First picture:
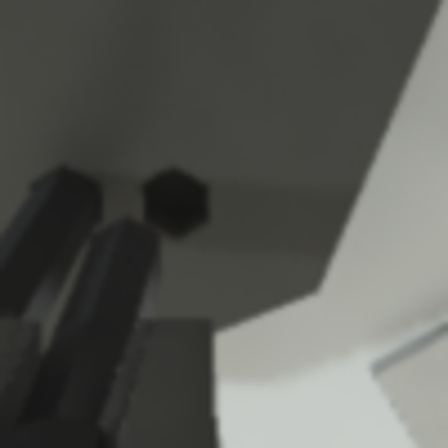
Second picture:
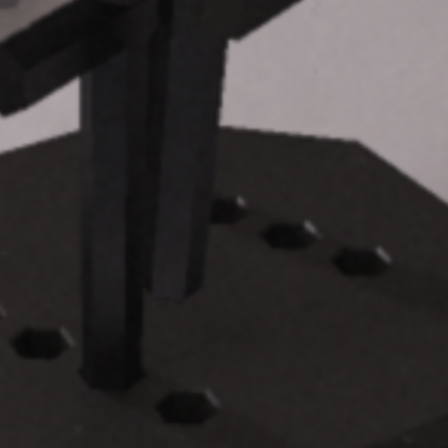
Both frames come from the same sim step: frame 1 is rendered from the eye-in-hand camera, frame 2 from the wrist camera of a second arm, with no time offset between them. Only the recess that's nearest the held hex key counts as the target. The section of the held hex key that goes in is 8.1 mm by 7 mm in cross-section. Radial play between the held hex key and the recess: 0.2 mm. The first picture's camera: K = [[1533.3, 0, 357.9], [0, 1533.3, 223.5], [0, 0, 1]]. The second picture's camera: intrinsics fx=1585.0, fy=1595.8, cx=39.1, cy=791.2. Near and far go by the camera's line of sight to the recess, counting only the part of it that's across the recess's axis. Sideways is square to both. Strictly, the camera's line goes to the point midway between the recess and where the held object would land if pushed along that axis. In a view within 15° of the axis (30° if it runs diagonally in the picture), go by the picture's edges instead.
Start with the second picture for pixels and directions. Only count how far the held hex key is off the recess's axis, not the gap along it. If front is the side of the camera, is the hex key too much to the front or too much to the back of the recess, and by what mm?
Too much to the back, 1.5 mm.

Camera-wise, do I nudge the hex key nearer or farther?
nearer

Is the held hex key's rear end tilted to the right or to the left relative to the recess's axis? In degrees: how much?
Right, 3 deg

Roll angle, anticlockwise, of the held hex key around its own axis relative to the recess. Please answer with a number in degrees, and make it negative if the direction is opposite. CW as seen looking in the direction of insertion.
0

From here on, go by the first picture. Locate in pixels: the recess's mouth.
(174, 202)

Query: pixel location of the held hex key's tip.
(128, 250)

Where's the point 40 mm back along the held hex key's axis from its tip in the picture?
(80, 400)

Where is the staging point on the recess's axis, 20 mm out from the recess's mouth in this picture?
(153, 259)

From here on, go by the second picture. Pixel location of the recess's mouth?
(186, 405)

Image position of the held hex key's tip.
(170, 287)

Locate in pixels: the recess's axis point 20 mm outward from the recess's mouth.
(192, 267)

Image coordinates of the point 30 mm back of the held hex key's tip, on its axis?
(191, 43)

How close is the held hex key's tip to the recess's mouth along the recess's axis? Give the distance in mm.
16.3 mm

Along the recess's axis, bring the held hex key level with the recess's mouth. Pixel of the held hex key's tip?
(166, 398)

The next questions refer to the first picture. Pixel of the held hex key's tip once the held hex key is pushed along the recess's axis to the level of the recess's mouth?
(147, 205)

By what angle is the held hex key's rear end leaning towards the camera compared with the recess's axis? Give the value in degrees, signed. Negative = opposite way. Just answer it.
2

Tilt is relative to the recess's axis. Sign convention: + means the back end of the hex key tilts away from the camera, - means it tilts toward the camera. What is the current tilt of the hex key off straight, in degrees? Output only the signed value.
-2
